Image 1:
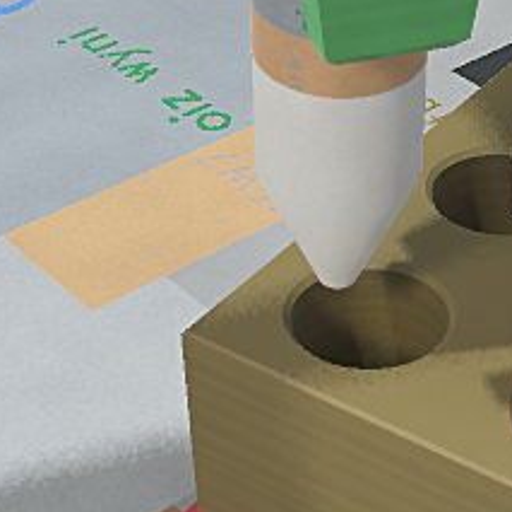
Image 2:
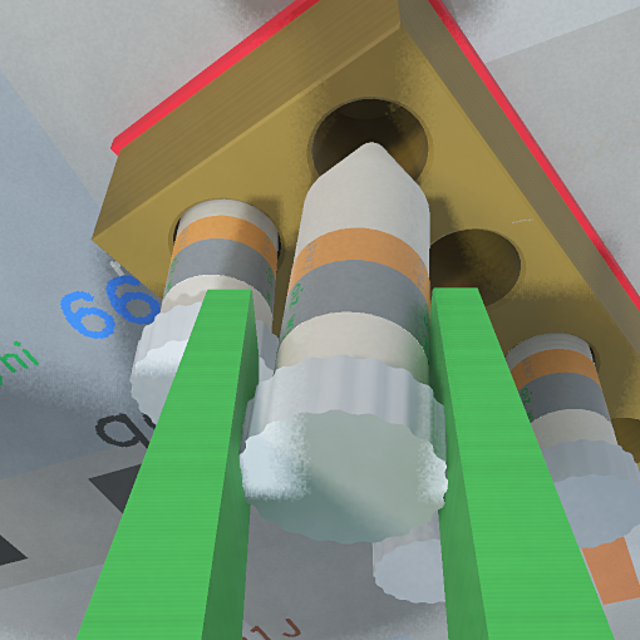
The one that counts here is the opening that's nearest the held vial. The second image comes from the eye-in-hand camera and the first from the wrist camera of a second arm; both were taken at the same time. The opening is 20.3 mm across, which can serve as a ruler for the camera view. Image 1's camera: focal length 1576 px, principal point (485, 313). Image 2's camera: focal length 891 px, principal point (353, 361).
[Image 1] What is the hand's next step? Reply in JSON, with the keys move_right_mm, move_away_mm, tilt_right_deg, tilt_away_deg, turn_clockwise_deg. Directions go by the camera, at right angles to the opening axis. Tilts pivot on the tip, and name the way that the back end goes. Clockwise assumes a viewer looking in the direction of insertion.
{"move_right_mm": 4.0, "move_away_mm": 1.3, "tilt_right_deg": -1, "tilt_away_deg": 4, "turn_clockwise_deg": 0}
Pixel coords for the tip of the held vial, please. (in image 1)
(337, 275)
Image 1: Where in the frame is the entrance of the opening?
(369, 312)
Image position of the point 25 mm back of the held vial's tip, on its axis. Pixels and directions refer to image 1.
(339, 109)
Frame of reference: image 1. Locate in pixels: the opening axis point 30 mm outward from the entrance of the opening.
(369, 108)
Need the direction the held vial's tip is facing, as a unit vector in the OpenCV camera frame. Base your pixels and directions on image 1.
[-0.07, 0.73, 0.68]
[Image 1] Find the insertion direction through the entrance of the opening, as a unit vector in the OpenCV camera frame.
[-0.05, 0.78, 0.63]
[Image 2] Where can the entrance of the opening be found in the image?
(370, 154)
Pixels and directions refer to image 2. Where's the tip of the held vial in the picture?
(371, 155)
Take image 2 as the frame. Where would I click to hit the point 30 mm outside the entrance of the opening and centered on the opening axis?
(375, 263)
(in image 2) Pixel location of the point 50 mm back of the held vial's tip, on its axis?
(352, 370)
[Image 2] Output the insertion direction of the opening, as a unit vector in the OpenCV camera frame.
[-0.01, -0.70, 0.71]
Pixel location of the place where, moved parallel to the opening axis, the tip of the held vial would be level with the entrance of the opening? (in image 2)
(370, 133)
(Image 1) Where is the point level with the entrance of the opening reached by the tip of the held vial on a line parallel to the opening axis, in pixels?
(338, 319)
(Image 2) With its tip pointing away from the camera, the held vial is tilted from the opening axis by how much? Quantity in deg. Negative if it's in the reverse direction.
0
